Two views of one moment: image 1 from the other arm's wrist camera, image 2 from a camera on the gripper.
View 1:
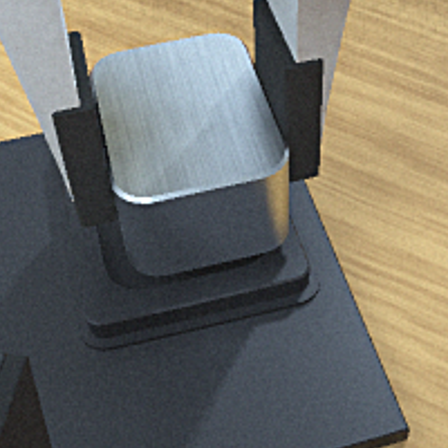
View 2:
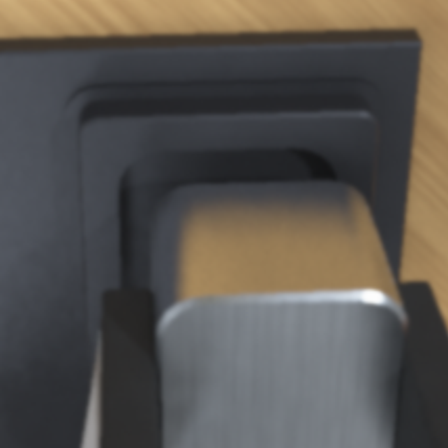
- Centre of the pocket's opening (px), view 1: [172, 198]
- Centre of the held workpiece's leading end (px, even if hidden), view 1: [192, 187]
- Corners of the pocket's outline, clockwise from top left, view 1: [81, 144], [225, 114], [277, 258], [111, 296]
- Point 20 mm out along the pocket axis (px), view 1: [161, 125]
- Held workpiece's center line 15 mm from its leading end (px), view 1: [186, 132]
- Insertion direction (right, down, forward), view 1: [-0.02, 0.70, 0.72]
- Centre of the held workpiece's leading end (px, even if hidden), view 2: [256, 290]
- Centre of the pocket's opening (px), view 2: [226, 262]
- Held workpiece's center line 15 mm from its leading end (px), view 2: [272, 377]
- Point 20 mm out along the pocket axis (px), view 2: [242, 376]
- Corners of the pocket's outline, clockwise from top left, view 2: [116, 152], [340, 146], [326, 362], [122, 368]
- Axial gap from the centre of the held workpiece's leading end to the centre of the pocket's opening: 3.7 mm
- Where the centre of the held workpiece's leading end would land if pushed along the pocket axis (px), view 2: [253, 271]
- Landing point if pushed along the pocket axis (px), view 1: [194, 200]
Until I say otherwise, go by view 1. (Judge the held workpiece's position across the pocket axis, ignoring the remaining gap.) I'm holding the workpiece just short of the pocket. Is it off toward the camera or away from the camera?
It's off toward the camera.
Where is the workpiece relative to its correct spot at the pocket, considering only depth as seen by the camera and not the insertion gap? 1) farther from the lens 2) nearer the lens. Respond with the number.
2
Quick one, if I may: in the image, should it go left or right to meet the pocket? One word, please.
left
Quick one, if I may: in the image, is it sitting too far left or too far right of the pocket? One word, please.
right
